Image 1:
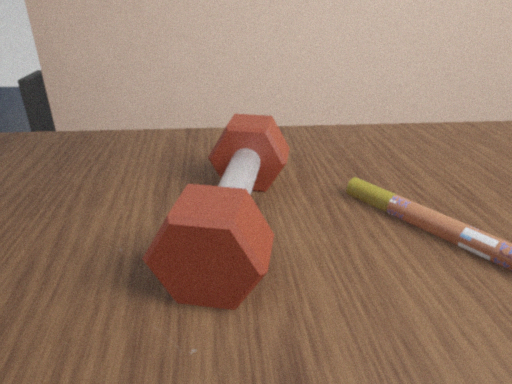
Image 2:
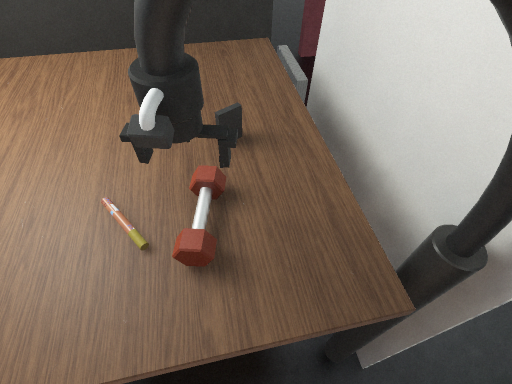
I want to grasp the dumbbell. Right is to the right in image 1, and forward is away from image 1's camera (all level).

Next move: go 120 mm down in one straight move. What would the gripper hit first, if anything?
Nothing
